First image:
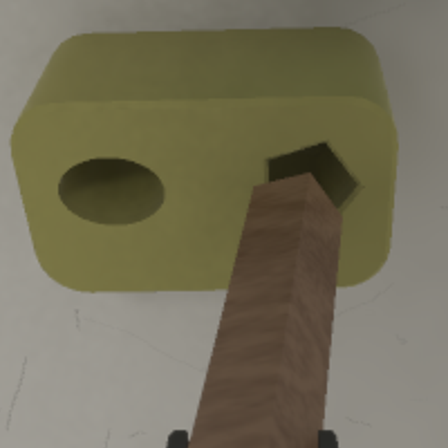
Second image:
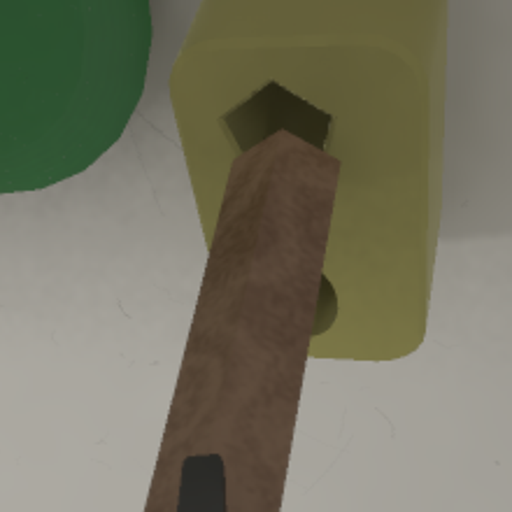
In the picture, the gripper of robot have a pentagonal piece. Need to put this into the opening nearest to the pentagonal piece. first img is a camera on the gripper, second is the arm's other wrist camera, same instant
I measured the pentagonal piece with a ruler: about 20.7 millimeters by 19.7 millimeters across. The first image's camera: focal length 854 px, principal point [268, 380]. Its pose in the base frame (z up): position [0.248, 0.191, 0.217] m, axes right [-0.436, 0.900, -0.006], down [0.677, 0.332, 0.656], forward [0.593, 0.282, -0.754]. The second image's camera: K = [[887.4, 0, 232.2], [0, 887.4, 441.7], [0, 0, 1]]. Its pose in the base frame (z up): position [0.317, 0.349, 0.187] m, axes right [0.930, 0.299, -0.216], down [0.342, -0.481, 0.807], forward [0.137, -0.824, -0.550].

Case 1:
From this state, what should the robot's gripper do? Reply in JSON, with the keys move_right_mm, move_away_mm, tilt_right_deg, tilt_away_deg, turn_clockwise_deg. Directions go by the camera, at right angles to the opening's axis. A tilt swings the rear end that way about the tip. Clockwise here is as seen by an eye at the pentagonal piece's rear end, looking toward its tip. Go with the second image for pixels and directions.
{"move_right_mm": -3.8, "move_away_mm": -2.4, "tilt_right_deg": -3, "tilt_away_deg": -5, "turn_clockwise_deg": -2}
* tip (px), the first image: [293, 214]
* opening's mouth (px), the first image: [308, 188]
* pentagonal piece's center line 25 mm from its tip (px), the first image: [282, 279]
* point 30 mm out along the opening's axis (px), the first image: [313, 261]
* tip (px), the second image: [288, 174]
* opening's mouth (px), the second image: [278, 136]
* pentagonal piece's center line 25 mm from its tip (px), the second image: [266, 275]
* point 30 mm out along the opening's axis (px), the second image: [246, 242]
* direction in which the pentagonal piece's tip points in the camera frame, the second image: [0.18, -0.87, 0.47]
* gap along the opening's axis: 7 mm
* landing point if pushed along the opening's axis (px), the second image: [294, 152]
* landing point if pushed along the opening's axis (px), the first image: [293, 199]
